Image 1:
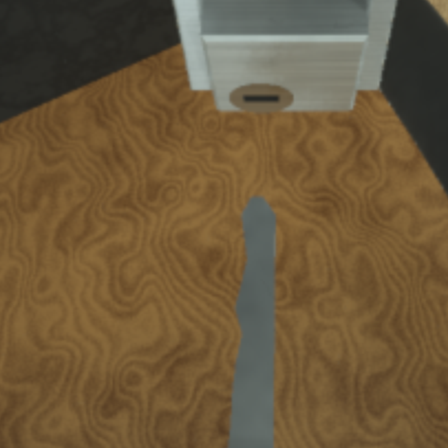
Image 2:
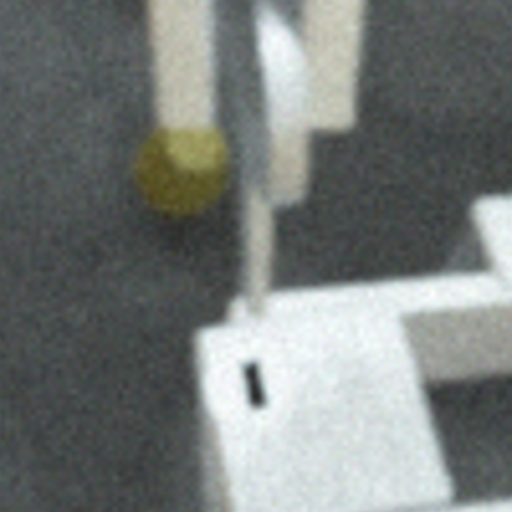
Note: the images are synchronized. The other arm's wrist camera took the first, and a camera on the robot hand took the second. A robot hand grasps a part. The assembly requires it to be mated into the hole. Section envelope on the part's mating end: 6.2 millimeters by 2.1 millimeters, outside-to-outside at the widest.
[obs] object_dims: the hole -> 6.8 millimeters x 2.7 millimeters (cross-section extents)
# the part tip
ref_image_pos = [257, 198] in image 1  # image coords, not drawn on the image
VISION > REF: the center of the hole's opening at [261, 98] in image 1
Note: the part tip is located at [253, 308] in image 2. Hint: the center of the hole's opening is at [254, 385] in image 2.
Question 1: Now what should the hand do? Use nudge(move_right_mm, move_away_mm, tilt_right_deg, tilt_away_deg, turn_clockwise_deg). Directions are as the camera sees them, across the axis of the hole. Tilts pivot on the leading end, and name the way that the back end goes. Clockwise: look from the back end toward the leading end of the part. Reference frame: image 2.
nudge(0.1, -0.2, 0, 0, 0)
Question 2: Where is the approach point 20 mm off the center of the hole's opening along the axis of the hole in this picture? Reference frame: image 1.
[258, 205]
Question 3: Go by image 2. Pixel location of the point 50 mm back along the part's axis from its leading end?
[256, 19]
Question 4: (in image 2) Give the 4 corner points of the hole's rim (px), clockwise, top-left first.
[238, 362], [259, 358], [270, 408], [248, 412]
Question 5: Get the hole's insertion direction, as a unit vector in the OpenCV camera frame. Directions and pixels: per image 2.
[0.00, 0.67, 0.74]
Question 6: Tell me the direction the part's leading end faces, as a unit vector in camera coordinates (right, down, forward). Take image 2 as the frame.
[-0.01, 0.67, 0.74]
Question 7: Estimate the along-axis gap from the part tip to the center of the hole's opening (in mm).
18.7 mm
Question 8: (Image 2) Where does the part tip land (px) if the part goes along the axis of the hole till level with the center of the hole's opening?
[253, 383]
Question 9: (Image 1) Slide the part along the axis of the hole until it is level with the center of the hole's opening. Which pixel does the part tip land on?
[260, 98]
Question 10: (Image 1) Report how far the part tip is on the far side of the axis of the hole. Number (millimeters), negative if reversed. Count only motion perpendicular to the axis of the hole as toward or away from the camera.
0.0
